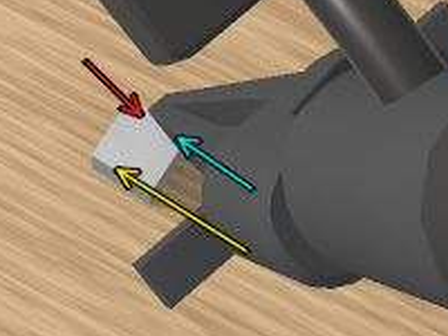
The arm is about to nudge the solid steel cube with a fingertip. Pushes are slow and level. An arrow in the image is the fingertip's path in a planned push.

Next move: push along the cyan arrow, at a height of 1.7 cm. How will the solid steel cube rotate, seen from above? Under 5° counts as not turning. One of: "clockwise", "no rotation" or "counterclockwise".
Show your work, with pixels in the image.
The push goes from [252, 189] to [179, 138].
In the image, it goes mostly left.
The center of mass is at [140, 151].
The push's line passes above the center of mass.
Pushing left, above the center of mass, turns it counterclockwise.
Answer: counterclockwise
